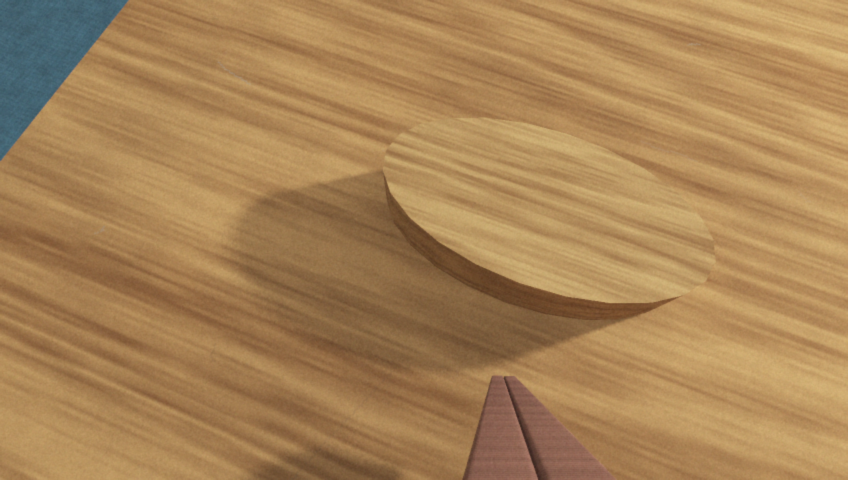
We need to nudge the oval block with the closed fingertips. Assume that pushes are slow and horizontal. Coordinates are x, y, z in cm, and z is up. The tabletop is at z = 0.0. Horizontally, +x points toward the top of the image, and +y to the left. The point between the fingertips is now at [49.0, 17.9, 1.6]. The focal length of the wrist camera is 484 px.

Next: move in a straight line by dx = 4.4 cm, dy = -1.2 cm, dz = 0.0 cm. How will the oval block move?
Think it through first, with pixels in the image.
The push goes from [500, 403] to [538, 219].
In the image, it goes mostly up.
The center of mass is at [535, 219]. Projected to the push's height, it's at [540, 210].
The push's line passes through the center of mass.
Pushing up, through the center of mass, slides it with almost no turn.
Answer: It slides along with almost no turn.
